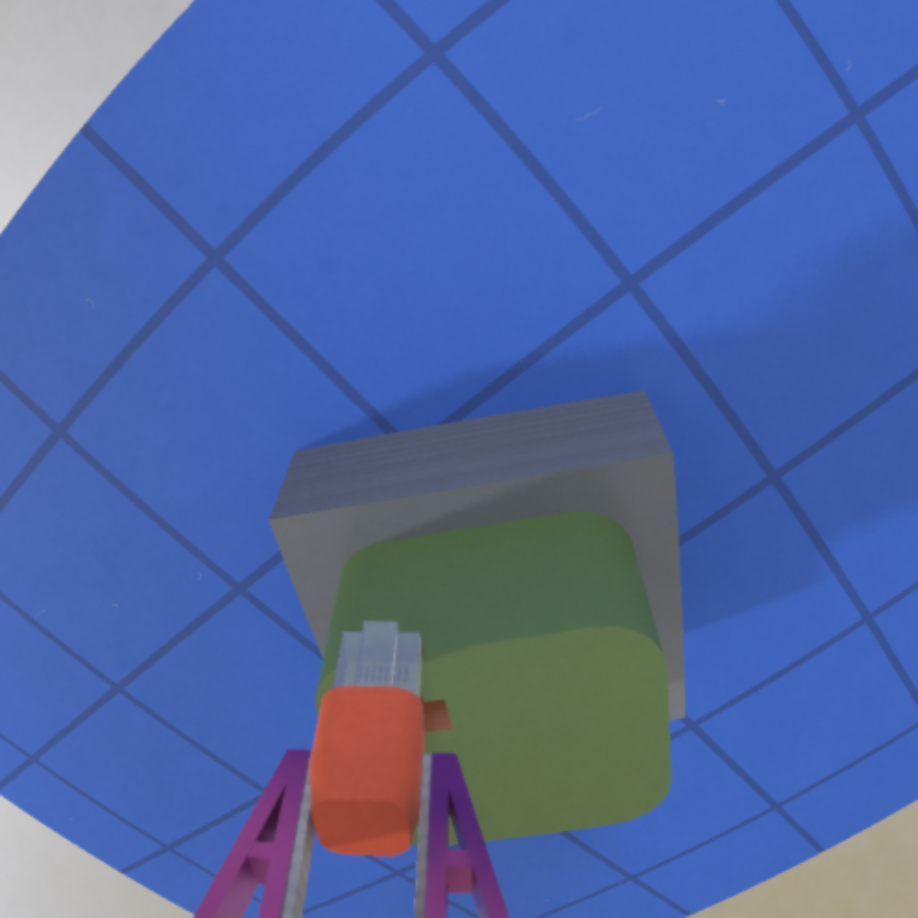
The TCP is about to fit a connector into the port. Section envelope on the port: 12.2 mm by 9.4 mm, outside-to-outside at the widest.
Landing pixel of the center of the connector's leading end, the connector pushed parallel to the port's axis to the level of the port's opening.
(383, 646)
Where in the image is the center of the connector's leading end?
(383, 647)
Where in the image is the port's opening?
(412, 718)
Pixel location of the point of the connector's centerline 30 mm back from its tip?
(364, 806)
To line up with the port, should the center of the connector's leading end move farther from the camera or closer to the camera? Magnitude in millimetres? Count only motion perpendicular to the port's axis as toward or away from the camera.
Farther, 15.5 mm
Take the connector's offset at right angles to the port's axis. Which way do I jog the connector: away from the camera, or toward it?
away
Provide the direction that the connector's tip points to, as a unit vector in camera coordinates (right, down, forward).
[0.00, -0.51, 0.86]
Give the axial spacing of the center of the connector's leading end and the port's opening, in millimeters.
0.2 mm
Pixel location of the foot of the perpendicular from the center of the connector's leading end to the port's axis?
(412, 719)
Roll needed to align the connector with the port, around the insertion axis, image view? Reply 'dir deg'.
ccw 11
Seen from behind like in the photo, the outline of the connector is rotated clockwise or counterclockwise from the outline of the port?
clockwise
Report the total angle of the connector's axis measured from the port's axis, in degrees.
0°
